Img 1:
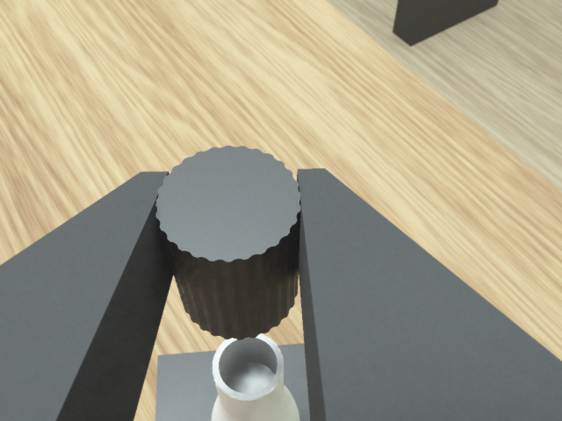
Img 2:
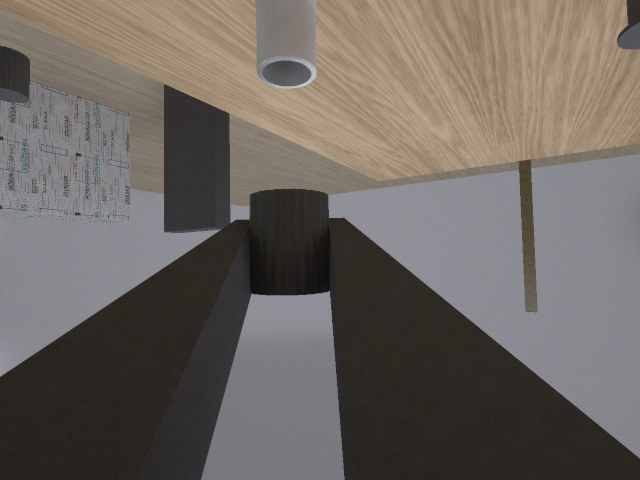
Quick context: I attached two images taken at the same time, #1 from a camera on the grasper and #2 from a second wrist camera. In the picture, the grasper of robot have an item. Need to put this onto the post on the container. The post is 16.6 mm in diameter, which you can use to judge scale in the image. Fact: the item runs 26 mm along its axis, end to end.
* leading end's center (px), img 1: [239, 285]
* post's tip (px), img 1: [247, 364]
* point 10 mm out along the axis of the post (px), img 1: [245, 346]
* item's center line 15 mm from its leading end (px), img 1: [233, 240]
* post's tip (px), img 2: [287, 74]
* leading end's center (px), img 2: [289, 196]
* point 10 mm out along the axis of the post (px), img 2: [287, 109]
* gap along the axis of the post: 33.8 mm
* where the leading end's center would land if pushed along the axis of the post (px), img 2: [287, 78]
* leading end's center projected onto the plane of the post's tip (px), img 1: [248, 355]

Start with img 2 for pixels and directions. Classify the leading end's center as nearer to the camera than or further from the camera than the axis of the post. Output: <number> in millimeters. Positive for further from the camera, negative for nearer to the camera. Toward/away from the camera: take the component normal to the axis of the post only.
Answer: +2.1

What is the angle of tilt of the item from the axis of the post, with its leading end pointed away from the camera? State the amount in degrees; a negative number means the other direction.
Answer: 0

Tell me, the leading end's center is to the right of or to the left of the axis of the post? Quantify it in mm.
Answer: 0.1 mm right
